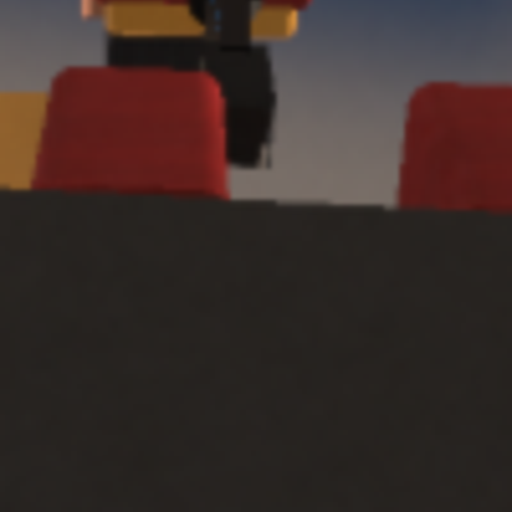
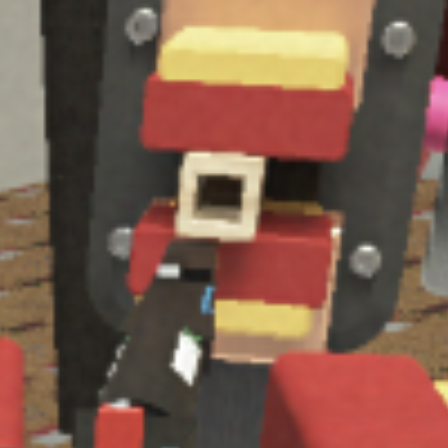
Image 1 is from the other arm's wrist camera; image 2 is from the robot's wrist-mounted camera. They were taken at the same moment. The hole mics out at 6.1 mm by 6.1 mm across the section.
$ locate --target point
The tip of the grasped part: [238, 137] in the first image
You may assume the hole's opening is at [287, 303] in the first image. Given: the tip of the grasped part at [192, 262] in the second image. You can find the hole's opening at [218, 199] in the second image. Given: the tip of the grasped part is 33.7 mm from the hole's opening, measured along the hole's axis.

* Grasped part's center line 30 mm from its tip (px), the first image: [228, 28]
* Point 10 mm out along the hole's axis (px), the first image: [279, 244]
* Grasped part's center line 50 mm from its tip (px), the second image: [157, 374]
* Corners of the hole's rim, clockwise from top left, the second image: [197, 173], [244, 177], [239, 224], [192, 220]
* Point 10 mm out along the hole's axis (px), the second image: [213, 211]
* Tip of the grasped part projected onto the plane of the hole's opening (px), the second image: [213, 213]
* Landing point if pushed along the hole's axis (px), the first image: [255, 308]
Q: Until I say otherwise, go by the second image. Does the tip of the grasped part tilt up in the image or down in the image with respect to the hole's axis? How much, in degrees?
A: Up, 0.1°
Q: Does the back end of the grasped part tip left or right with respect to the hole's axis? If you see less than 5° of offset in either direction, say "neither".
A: neither
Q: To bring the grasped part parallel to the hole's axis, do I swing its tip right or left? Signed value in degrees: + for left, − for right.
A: -1.1
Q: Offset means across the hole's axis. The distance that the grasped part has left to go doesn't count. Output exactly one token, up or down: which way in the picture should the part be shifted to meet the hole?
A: up
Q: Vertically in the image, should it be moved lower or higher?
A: Higher
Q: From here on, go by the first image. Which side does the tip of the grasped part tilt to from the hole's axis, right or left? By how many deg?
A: Left, 0.1°
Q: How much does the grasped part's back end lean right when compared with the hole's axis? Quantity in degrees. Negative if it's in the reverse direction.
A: 0.1
